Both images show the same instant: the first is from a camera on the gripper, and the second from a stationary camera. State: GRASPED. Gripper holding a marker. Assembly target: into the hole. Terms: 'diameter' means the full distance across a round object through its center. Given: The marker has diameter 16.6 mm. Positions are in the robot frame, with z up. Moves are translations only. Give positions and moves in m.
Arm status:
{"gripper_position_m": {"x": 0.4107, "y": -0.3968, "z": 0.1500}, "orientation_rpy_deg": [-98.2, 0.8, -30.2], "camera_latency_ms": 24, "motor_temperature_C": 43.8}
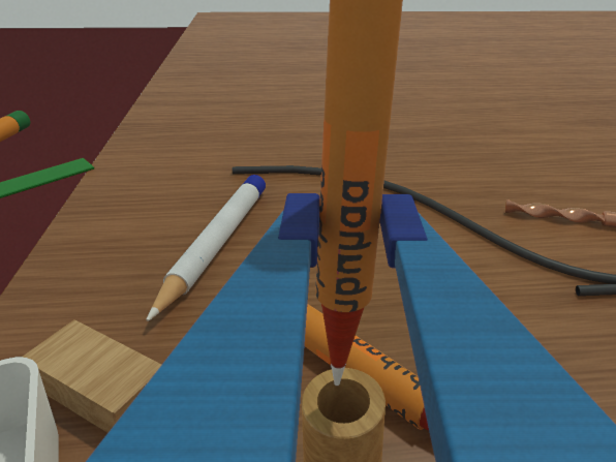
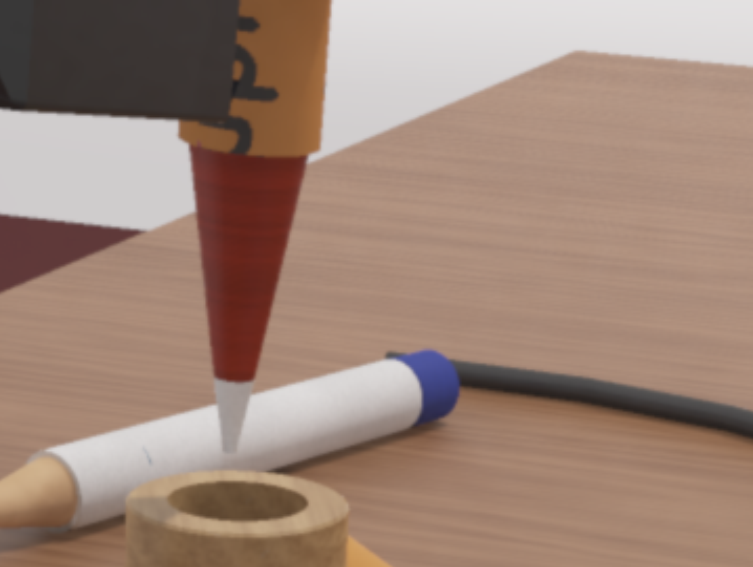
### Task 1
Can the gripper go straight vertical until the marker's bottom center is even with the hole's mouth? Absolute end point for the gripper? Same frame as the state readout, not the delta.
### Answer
{"x": 0.4107, "y": -0.3968, "z": 0.1447}
